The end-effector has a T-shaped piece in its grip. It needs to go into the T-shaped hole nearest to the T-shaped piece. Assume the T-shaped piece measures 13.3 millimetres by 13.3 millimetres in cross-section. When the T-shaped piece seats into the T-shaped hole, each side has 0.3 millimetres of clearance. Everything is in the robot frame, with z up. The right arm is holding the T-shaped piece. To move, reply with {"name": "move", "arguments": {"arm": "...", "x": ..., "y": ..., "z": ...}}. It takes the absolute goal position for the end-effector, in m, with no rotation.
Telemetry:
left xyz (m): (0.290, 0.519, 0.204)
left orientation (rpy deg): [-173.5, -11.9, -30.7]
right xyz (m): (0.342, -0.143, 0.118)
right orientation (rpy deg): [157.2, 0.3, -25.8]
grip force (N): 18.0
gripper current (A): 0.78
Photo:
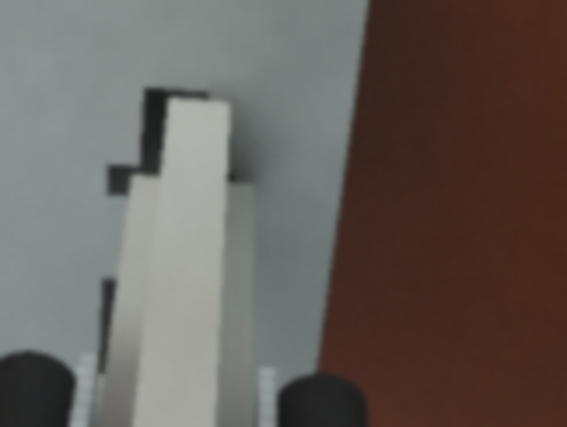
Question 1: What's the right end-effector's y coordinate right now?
-0.143
